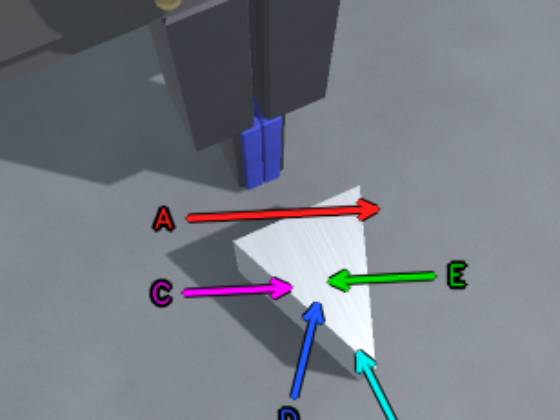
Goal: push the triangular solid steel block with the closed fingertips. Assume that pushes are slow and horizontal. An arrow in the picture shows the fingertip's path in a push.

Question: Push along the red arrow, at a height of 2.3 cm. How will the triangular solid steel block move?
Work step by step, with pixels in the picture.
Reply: The push goes from [189, 218] to [375, 209].
In the picture, it goes mostly right.
The center of mass is at [318, 277]. Projected to the push's height, it's at [320, 269].
The push's line passes above the center of mass.
Pushing right, above the center of mass, turns it clockwise.
Answer: It slides, and turns clockwise by about 15° (seen from above).
